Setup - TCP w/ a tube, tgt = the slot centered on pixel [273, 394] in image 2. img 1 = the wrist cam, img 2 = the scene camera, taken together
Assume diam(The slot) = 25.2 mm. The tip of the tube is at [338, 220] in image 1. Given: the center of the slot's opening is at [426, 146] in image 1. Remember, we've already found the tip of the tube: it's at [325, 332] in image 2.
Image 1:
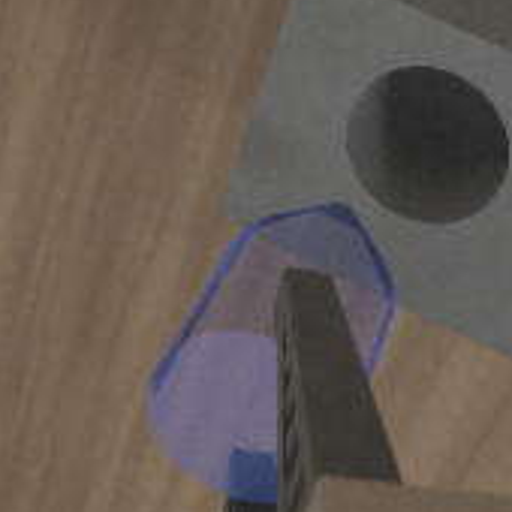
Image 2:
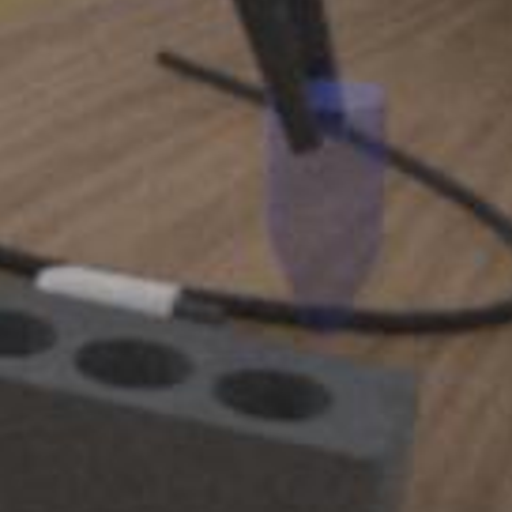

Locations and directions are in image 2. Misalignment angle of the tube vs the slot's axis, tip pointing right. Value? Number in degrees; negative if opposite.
7.6
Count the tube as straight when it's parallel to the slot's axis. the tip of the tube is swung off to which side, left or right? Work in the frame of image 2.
right
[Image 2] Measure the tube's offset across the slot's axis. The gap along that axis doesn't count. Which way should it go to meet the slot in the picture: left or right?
Left
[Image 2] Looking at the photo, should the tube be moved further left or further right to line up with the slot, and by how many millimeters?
Further left, 8.7 mm
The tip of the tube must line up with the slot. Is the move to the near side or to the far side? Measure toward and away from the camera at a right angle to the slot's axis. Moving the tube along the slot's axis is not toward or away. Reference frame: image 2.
near side
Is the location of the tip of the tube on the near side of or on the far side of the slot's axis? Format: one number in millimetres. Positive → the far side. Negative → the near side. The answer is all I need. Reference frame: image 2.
9.8
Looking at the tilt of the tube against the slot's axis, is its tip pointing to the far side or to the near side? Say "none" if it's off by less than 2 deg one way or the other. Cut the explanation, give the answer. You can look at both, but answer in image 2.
none
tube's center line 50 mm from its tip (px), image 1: [250, 414]
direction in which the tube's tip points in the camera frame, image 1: [0.24, -0.31, 0.92]
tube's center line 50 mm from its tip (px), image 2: [326, 100]
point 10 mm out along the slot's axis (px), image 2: [280, 349]
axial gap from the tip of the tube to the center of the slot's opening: 11.0 mm
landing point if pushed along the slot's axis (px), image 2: [318, 380]
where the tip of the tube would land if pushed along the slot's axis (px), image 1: [361, 190]
